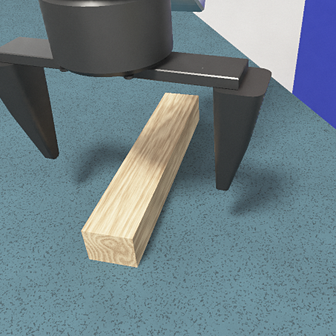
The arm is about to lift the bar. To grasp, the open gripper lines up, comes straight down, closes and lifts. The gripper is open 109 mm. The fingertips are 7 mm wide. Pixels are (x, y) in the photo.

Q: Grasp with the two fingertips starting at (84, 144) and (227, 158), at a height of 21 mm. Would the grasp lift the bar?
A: Yes.
